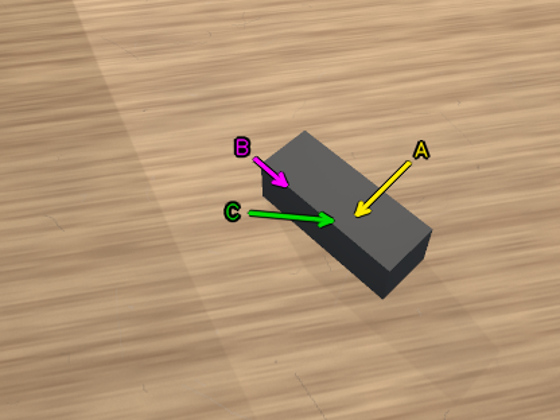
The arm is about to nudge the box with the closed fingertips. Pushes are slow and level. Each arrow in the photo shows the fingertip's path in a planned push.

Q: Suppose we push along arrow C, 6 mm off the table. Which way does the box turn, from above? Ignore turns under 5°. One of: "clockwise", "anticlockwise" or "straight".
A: clockwise
